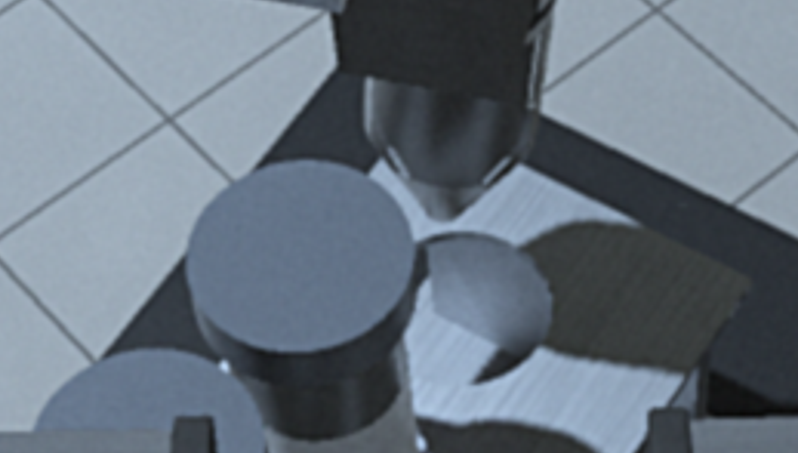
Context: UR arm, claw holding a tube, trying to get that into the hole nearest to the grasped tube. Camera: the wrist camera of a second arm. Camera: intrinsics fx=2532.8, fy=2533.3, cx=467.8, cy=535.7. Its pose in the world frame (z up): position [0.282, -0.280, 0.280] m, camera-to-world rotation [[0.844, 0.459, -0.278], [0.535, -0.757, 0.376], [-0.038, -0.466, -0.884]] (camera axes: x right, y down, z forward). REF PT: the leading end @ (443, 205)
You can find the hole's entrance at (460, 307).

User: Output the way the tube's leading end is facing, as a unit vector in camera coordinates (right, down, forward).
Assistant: [-0.06, 0.45, 0.89]
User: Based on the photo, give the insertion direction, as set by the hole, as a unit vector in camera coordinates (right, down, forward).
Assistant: [0.04, 0.47, 0.88]
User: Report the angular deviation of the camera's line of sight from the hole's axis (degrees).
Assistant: 33.0 degrees
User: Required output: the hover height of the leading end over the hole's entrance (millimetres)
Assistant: 12.5 mm
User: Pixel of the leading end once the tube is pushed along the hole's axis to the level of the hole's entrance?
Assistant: (448, 269)
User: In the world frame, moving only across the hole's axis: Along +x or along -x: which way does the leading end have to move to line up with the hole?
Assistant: +x
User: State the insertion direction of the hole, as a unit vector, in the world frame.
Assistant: [0.00, 0.00, -1.00]
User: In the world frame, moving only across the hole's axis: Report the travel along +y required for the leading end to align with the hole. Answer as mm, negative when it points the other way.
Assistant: -3.6
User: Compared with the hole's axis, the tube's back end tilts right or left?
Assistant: Right
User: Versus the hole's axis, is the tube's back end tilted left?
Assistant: No
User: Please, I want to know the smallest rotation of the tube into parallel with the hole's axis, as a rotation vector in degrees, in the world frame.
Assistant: [2, -5, 0]
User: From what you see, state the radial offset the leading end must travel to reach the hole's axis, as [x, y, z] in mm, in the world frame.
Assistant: [3.9, -3.6, 0.0]
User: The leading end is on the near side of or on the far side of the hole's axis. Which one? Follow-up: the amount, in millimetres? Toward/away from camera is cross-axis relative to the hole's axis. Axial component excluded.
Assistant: Far side, 5.3 mm
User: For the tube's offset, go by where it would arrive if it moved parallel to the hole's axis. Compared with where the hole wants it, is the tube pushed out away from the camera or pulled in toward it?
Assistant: Pushed out
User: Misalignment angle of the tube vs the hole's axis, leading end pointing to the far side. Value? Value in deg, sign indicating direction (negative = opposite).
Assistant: +1.3
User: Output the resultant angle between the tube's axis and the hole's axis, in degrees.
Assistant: 5.9 degrees
